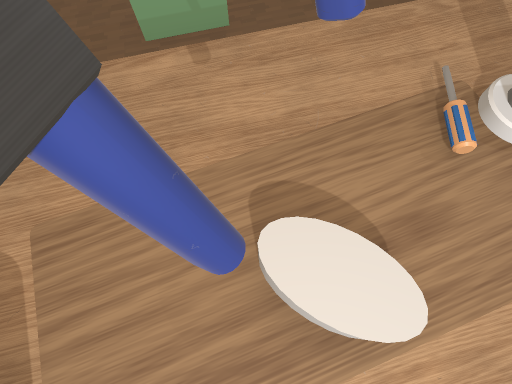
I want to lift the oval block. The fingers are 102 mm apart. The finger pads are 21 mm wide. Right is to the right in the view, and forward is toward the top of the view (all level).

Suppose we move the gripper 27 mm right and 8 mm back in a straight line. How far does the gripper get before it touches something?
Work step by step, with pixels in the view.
Path of the gripper's tip: (290, 109) to (366, 125)
Height above the table: 194 mm to 194 mm
Nothing is in the way.
Answer: All the way
